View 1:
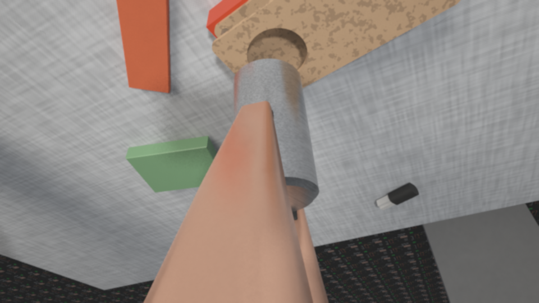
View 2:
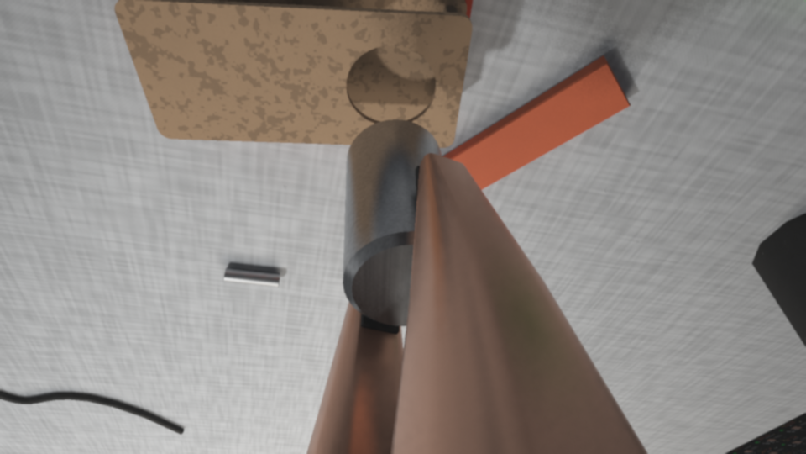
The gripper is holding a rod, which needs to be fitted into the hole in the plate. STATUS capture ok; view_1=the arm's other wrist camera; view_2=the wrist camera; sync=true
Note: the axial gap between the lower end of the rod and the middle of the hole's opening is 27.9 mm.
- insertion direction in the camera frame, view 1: [-0.02, -0.77, 0.63]
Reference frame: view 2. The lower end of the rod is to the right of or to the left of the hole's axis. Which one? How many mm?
right, 0.5 mm
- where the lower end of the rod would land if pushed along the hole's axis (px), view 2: (393, 110)
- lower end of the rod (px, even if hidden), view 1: (266, 81)
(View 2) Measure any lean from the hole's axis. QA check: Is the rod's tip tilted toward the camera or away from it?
The tip is tilted 8.2° away from the camera.
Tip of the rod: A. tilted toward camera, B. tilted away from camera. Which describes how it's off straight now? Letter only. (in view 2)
B
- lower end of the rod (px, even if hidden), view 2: (393, 160)
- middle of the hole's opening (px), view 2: (391, 88)
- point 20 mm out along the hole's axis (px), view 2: (391, 122)
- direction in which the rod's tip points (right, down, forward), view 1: [-0.07, -0.85, 0.52]
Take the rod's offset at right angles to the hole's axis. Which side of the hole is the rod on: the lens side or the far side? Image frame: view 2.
the far side
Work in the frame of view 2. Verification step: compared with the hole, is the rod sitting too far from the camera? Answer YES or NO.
YES
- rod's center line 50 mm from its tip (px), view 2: (406, 269)
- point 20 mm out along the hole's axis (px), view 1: (278, 81)
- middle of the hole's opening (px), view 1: (277, 55)
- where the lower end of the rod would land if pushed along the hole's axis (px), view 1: (265, 44)
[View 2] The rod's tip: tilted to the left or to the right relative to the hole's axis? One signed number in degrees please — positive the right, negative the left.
-2.9
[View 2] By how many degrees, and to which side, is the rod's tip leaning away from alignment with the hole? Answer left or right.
2.9 degrees, left
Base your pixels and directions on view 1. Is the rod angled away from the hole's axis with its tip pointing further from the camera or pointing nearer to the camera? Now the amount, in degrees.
nearer, 8.3°
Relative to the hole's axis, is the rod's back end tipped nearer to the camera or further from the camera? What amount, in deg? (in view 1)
further, 8.3°
